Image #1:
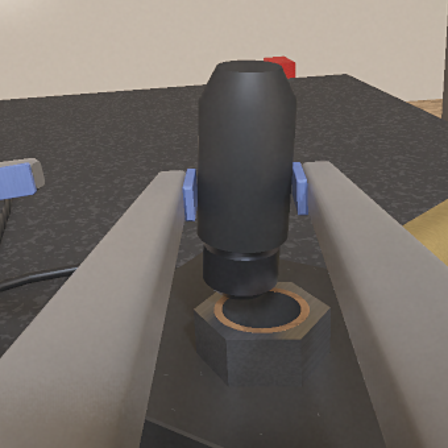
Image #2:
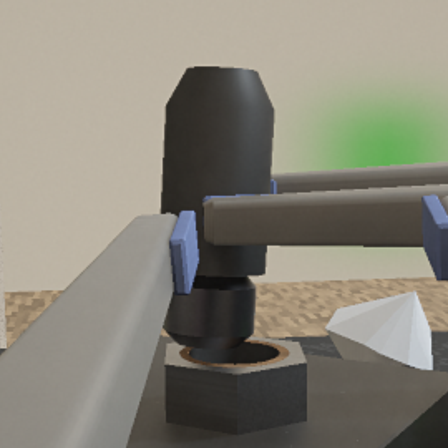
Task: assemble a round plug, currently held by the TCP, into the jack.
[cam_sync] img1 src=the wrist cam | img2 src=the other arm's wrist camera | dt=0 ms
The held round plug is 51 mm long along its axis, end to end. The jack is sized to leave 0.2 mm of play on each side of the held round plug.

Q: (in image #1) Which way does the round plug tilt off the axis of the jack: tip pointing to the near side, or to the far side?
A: Far side
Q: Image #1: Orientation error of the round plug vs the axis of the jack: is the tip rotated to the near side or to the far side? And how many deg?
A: Far side, 4 degrees
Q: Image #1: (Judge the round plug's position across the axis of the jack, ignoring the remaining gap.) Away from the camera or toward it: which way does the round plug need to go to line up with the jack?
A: toward
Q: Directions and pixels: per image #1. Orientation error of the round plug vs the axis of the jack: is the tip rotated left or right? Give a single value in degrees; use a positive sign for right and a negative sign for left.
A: -4
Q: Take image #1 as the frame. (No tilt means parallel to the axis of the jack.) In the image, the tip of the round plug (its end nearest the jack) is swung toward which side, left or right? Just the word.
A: left
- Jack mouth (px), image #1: (261, 308)
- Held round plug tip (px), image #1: (239, 286)
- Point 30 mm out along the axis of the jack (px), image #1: (257, 182)
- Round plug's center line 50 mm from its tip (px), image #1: (248, 73)
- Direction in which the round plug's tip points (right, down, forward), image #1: [0.01, 0.93, 0.38]
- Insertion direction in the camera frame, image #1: [0.07, 0.95, 0.31]
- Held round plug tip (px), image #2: (207, 343)
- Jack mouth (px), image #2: (234, 352)
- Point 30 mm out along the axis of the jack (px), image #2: (232, 199)
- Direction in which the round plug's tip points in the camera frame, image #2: [-0.05, 1.00, 0.08]
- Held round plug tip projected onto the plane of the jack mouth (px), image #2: (207, 359)
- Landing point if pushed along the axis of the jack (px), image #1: (240, 298)
